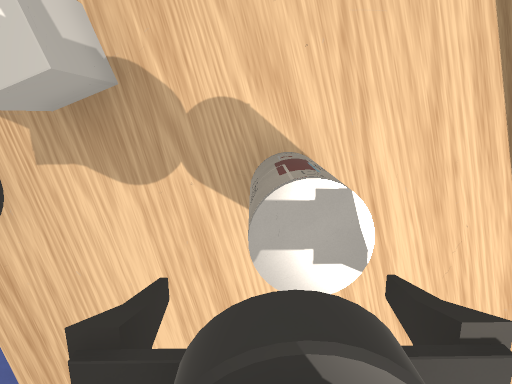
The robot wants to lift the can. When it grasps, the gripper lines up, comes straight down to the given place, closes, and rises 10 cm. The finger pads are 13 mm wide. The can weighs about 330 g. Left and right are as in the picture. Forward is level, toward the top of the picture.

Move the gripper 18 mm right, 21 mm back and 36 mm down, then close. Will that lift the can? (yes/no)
no
